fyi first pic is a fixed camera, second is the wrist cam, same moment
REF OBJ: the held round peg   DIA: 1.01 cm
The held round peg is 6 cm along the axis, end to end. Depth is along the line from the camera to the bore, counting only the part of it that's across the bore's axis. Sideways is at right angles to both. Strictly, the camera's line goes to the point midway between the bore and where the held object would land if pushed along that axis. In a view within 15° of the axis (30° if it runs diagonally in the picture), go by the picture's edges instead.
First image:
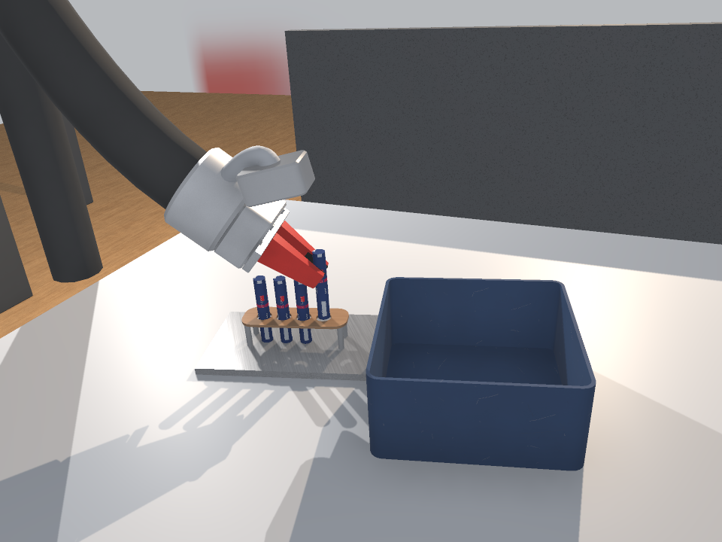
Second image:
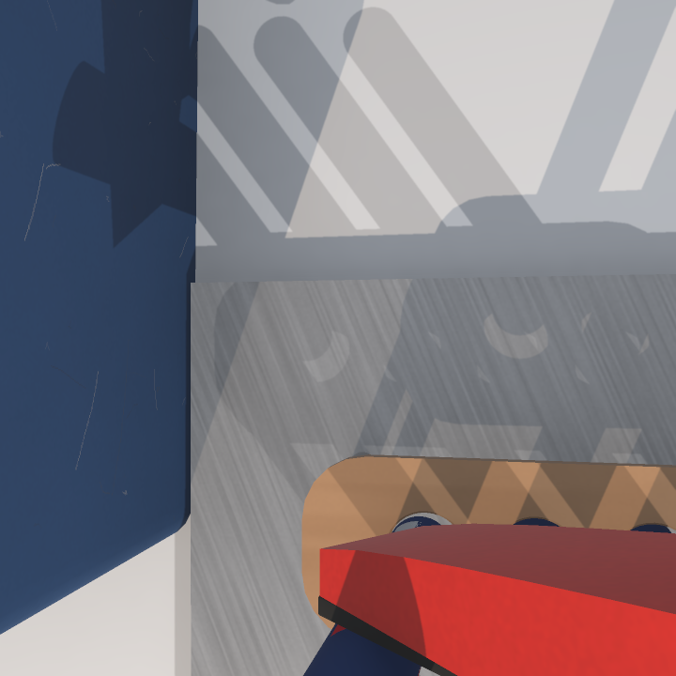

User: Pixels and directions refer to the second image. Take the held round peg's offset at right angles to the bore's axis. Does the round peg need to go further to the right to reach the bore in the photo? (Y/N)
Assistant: Y
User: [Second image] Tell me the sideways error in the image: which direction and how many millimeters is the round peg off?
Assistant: Left, 1.0 mm
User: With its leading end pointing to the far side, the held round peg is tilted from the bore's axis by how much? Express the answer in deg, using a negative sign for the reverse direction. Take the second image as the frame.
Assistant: 0
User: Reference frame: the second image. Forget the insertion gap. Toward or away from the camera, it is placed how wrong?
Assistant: Too much toward the camera
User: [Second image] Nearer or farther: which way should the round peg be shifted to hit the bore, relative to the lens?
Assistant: Farther
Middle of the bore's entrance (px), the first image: [323, 317]
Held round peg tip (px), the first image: [324, 316]
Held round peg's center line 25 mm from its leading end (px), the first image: [321, 290]
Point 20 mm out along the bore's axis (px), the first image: [321, 296]
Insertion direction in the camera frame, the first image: [0.05, 0.89, 0.44]
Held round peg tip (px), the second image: [420, 548]
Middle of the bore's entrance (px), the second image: [425, 552]
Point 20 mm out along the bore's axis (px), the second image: [408, 595]
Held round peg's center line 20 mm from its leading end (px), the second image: [401, 590]
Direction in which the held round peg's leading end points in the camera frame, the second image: [0.22, 0.00, 0.98]
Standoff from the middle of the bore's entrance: 1.1 mm
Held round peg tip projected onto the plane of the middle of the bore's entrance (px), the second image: [421, 546]
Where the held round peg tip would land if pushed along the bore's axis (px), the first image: [324, 317]
